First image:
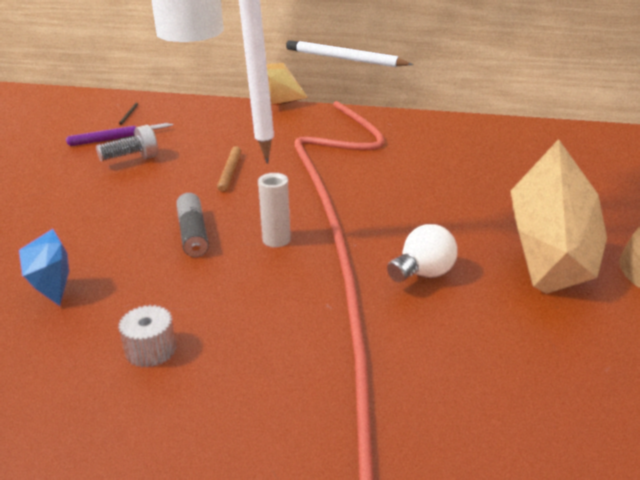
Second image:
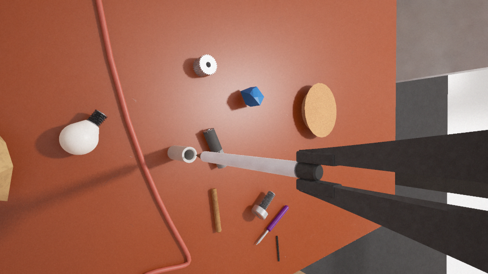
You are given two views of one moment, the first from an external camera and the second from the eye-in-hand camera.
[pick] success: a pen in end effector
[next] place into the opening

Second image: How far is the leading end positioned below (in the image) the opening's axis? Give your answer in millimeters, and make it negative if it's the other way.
-0.6
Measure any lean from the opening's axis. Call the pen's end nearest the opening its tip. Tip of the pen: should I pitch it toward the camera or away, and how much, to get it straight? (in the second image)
Away, 2°
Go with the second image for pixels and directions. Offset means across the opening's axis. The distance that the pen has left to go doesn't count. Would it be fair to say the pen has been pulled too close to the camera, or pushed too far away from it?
pushed
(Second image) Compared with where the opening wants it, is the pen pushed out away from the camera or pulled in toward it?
Pushed out
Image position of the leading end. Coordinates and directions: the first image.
(267, 163)
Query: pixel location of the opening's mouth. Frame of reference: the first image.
(273, 180)
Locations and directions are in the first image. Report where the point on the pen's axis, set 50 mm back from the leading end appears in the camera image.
(257, 73)
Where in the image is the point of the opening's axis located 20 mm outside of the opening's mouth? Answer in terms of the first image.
(270, 146)
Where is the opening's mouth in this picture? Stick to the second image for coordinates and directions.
(189, 154)
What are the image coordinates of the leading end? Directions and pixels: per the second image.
(196, 155)
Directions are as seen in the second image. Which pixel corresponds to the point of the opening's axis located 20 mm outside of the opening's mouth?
(198, 156)
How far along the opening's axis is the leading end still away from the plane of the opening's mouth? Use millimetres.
9.7 mm
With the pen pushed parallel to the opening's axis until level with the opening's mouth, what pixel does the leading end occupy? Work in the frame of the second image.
(191, 154)
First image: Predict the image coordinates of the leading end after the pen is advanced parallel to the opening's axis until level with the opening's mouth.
(268, 179)
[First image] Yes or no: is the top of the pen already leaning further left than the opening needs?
yes
